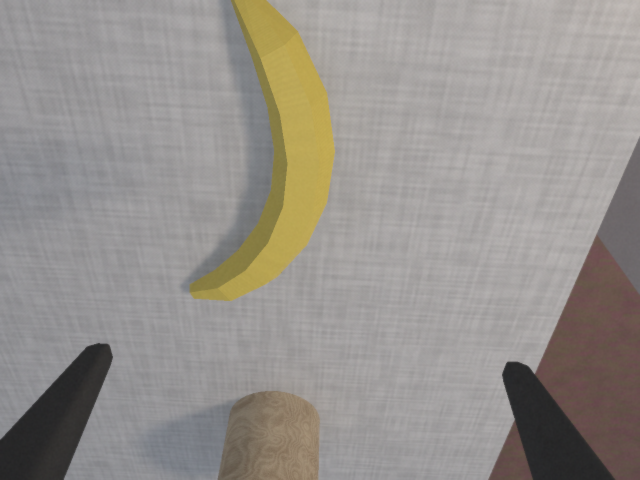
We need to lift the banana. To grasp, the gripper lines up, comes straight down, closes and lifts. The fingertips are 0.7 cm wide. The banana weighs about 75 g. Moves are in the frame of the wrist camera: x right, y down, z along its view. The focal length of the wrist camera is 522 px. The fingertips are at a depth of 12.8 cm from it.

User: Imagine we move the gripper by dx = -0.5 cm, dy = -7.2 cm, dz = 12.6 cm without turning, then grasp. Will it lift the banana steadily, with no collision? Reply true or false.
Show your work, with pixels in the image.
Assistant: Open fingertips: (205, 146) and (402, 155)
Their height above the table: 0.7 cm
Way in: clear.
The fingers overlap it by 1.8 cm from their tips.
Width at the pads: 2.8 cm
Once gripped, the pads press on it about 5° from head-on.
Weight: about 75 g
Center of mass: (277, 190), 2.5 cm horizontally from the middle of where it's gripped
The pads can hold that.
Answer: true

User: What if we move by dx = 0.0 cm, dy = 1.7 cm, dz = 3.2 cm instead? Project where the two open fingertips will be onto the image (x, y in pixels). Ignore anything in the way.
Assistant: (153, 384) and (466, 398)

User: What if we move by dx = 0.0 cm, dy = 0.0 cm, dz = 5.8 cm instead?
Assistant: (177, 316) and (446, 328)

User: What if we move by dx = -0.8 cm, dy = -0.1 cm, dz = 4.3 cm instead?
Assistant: (139, 321) and (433, 334)

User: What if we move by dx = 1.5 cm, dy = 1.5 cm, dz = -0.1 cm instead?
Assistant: (173, 415) and (567, 432)

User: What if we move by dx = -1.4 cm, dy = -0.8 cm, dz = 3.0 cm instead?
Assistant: (103, 303) and (421, 318)

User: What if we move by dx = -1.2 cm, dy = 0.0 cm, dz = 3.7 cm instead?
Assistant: (119, 326) and (424, 339)

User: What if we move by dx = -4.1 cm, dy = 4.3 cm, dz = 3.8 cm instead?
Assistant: (31, 462) and (333, 474)

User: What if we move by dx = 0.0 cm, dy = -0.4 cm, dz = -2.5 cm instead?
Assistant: (59, 360) and (548, 381)
